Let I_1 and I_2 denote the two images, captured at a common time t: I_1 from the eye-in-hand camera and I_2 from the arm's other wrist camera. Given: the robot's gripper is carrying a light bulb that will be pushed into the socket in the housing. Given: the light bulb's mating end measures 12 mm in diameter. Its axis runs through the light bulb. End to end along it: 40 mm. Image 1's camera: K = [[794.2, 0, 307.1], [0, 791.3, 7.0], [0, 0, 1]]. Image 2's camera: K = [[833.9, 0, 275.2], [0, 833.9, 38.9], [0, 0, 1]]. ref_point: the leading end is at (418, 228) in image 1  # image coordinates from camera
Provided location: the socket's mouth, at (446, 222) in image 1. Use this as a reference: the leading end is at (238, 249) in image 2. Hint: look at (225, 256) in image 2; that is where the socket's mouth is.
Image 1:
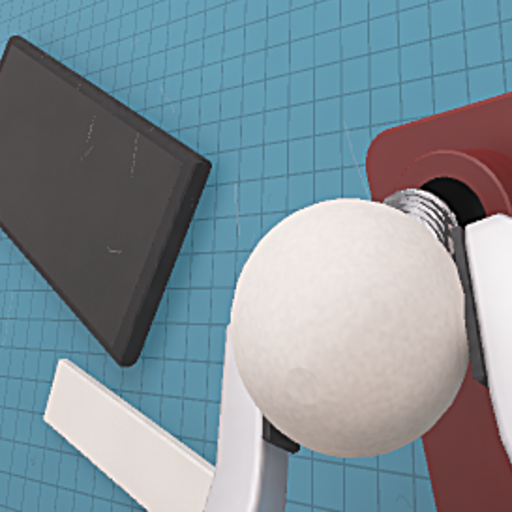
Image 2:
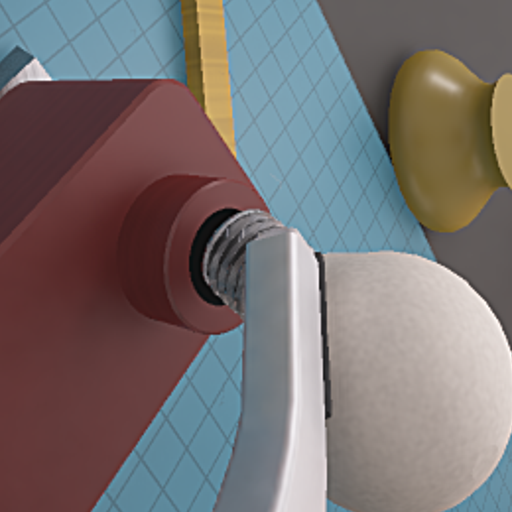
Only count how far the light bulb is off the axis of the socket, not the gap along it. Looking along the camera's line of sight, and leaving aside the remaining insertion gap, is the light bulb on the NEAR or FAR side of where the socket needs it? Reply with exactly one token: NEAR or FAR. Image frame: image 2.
NEAR
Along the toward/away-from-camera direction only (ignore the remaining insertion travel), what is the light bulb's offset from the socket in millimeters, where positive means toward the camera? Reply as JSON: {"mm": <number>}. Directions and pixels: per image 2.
{"mm": 1.9}
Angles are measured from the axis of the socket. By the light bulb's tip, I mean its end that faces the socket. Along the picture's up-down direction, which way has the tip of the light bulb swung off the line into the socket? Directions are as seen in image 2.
Upward
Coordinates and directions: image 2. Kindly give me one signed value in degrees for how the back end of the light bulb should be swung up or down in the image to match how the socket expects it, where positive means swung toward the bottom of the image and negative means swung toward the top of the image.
-22°
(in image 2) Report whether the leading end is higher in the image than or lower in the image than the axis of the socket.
Higher
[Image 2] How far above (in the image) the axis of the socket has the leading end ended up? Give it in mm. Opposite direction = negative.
1.2
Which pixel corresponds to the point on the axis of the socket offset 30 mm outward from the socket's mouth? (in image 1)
(309, 246)
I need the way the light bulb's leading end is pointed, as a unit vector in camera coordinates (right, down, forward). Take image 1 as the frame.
[0.39, -0.11, 0.91]
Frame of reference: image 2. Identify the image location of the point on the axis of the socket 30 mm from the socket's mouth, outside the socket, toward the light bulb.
(416, 294)
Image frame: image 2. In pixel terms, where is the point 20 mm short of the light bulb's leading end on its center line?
(343, 339)
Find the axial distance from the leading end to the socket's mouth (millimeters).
4.1
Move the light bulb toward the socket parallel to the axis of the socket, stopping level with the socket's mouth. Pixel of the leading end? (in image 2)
(217, 245)
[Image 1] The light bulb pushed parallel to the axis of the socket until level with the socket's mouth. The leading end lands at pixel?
(433, 225)
